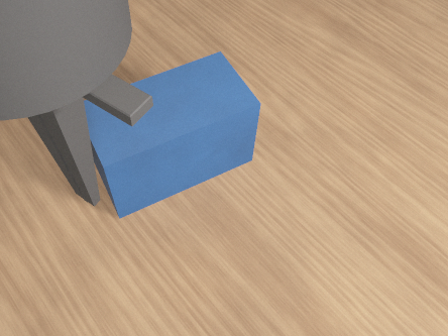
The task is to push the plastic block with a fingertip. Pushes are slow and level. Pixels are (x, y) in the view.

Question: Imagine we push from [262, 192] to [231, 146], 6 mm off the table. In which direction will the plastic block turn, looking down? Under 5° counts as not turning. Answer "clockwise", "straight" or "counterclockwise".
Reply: counterclockwise
